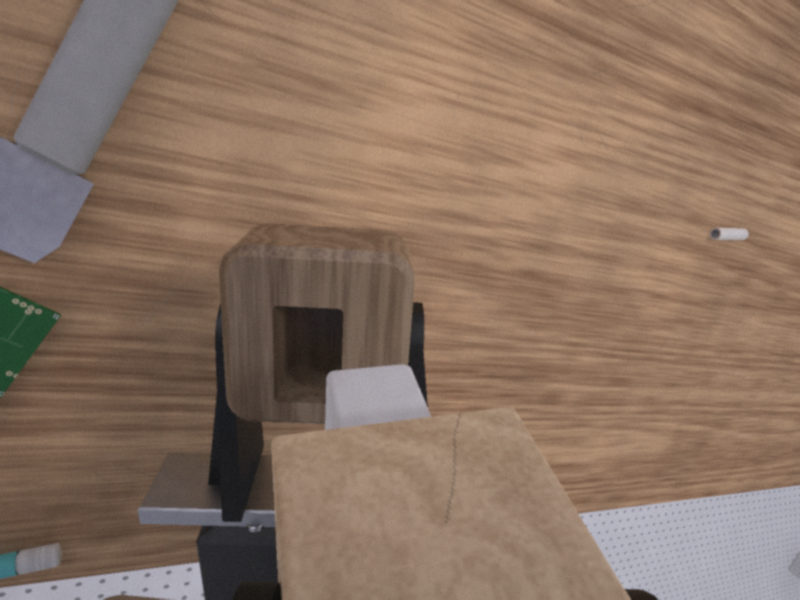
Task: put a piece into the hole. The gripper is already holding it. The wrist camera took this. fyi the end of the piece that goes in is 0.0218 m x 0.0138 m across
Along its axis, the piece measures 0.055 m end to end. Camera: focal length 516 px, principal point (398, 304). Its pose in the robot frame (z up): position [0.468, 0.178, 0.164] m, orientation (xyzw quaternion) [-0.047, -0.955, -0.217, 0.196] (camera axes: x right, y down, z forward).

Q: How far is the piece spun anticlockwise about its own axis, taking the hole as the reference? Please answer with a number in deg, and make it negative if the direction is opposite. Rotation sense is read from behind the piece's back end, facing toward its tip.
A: 0
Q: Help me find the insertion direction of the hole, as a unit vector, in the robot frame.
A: [-0.36, 0.09, -0.93]
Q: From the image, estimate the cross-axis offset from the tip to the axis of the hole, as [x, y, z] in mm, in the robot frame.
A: [11.4, -1.0, -4.5]
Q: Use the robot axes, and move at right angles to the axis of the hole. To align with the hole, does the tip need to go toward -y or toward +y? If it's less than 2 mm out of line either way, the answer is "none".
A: none
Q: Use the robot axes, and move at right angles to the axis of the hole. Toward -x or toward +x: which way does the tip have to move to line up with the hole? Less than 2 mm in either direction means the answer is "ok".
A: +x
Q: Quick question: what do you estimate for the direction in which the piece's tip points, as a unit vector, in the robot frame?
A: [-0.14, -0.15, -0.98]
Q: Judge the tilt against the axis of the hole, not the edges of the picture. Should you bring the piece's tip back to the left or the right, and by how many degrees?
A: The right, 15°
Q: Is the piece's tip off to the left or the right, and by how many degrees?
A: The left, 15°
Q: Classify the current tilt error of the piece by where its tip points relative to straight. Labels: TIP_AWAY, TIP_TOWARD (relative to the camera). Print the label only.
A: TIP_TOWARD
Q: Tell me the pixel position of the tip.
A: (364, 413)
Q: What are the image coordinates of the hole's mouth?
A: (307, 356)
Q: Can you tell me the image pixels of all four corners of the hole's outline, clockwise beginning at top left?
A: (272, 305), (343, 308), (340, 404), (274, 401)
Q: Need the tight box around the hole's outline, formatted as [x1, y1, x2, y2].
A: [272, 305, 343, 404]
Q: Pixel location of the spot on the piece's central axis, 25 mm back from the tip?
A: (402, 548)
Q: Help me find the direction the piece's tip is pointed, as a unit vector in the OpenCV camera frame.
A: [-0.25, -0.55, 0.79]
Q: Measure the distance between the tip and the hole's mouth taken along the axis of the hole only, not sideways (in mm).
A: 20.3 mm
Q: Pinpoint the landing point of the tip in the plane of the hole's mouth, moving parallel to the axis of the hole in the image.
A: (367, 359)
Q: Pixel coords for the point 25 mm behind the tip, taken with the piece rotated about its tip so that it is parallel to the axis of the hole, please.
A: (359, 522)
